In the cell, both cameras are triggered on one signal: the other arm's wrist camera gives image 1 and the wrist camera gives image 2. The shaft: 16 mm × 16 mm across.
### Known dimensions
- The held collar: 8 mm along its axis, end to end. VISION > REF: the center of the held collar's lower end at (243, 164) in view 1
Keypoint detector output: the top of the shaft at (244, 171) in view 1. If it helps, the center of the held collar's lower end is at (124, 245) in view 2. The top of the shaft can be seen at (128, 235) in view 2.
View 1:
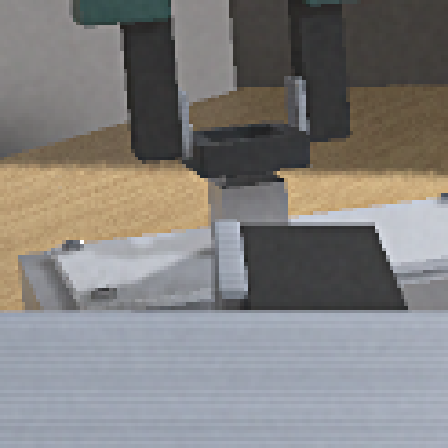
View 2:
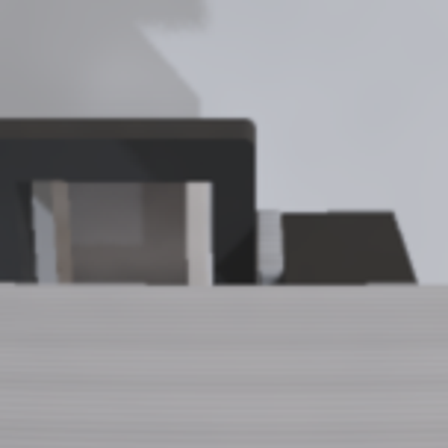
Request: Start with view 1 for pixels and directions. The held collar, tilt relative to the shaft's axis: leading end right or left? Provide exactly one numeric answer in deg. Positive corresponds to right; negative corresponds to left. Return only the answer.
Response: 0
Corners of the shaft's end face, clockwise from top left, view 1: (215, 170), (262, 165), (275, 172), (227, 178)
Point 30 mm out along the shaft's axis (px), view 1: (235, 49)
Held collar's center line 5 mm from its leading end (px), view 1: (242, 144)
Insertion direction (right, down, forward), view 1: [0.08, 0.98, 0.16]
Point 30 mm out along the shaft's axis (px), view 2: (90, 366)
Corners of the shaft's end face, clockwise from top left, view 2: (67, 178), (186, 178), (188, 290), (73, 289)
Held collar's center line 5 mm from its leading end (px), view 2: (118, 263)
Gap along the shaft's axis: 1.8 mm
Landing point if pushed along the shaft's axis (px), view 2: (126, 238)
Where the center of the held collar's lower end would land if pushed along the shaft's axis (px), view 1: (244, 172)
